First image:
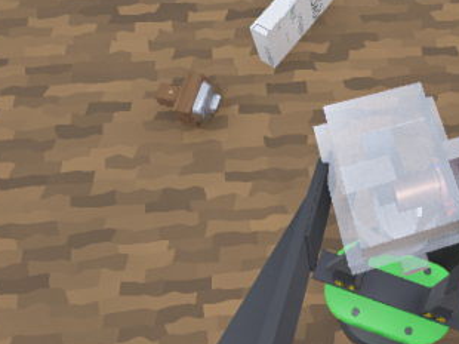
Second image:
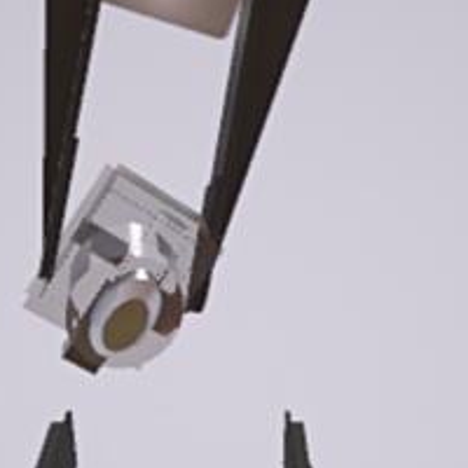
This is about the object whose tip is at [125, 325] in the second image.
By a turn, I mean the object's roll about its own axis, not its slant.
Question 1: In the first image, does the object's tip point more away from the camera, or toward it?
Away
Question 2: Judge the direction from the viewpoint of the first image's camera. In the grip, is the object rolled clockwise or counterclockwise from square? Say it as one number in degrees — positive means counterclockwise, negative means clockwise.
+18
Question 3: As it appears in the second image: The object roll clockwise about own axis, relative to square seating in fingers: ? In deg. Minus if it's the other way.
+18
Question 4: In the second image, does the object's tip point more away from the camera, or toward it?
Toward
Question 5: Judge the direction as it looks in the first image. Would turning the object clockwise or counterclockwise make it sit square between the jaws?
Clockwise
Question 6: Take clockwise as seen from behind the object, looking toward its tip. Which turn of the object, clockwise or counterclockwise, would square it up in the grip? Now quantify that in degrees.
Clockwise, 18°
